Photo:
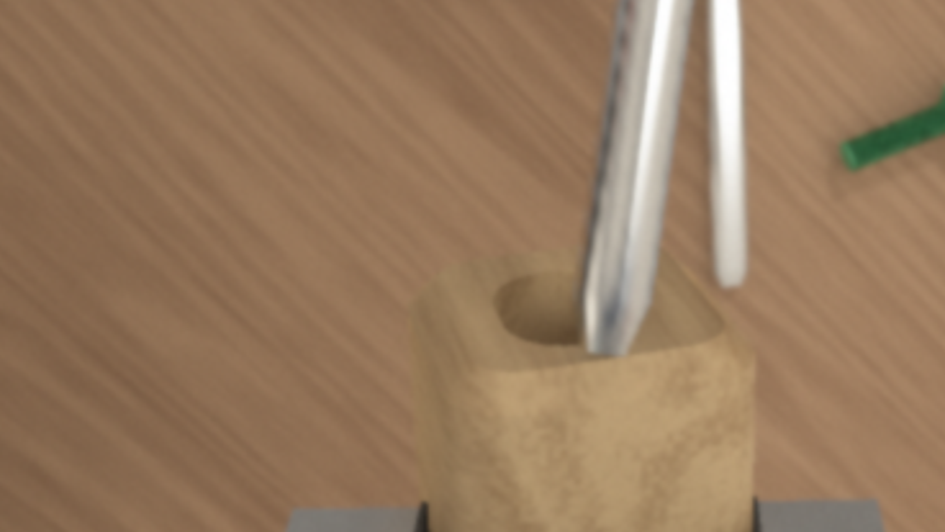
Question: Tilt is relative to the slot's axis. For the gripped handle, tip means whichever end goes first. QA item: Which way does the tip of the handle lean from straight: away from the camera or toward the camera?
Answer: The tip leans 23° toward the camera.
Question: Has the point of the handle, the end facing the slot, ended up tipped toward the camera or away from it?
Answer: Toward the camera
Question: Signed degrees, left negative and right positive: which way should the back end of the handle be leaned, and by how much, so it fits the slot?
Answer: -9°
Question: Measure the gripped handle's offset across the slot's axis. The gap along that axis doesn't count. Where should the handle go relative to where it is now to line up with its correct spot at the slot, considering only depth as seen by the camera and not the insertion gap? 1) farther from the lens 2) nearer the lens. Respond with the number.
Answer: 1
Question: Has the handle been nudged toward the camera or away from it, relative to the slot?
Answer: Toward it
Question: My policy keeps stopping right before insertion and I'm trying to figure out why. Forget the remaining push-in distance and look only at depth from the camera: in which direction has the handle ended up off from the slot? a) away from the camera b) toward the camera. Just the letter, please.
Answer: b
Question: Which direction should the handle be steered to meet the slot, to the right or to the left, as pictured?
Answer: It should be steered to the left.
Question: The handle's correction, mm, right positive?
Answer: -3 mm
